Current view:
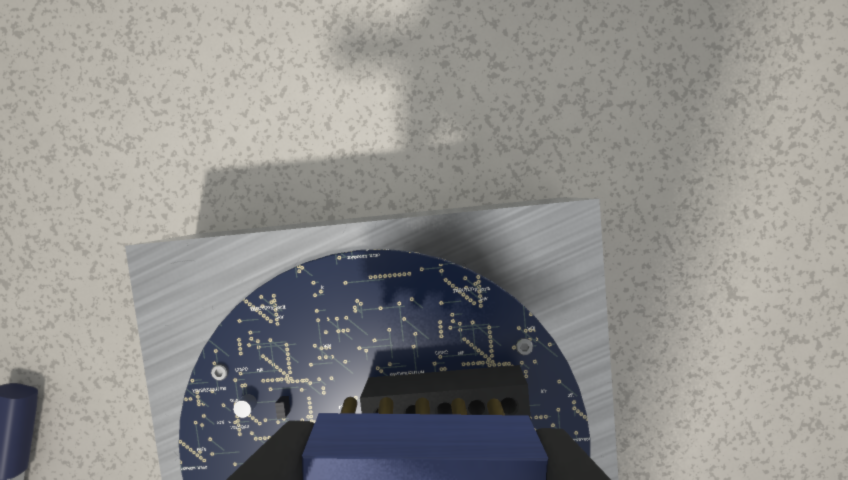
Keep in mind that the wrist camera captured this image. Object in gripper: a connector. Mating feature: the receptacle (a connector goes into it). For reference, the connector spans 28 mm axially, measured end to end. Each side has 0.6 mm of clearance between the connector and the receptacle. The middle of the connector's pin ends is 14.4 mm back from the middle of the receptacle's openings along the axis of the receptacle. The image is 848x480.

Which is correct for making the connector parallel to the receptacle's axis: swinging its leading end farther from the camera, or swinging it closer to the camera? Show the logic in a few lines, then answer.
Leading end at (422, 404)
20 mm back along its center line: (424, 455)
If it were straight, that would be at (417, 450)
The difference has a component of 4.2 px farther from the camera
At about 5.2 px/mm, that's 4.2 / 5.2 = 0.8 mm
Its tail end leans asin(0.8 / 20) = 2° that way, so its leading end points closer to the camera
Final answer: farther

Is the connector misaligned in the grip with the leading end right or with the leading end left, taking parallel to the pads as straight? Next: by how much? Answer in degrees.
2° left

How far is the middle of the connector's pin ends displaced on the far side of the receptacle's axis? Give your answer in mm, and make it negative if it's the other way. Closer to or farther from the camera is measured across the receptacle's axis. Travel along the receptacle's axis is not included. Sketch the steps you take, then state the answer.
Leading end at (422, 404), receptacle at (445, 411)
Gap along the axis ≈ 14.4 mm
Pushed straight in, it lands at (425, 379)
Its miss has a component of 30.0 px closer to the camera
Scale that way ≈ 3.82 px/mm
Offset = 30.0 / 3.82 = 7.9 mm
Final answer: -7.9

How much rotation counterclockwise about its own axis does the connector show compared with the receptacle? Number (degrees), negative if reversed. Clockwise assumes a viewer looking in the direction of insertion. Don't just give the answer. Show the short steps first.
Across its leading end, its midline runs from (343, 403) to (500, 405)
Matched to the receptacle, that would run from (344, 412) to (500, 395)
So it's rolled about 7° clockwise
Final answer: -7

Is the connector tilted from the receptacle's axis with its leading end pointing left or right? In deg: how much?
4° left

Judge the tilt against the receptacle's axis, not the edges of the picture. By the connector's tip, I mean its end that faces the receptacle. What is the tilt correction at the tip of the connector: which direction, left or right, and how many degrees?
Right, 4°
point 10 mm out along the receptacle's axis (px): (444, 430)
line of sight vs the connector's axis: 26°
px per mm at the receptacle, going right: 4.0
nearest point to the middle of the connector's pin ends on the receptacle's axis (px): (444, 439)
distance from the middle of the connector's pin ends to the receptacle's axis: 9.6 mm
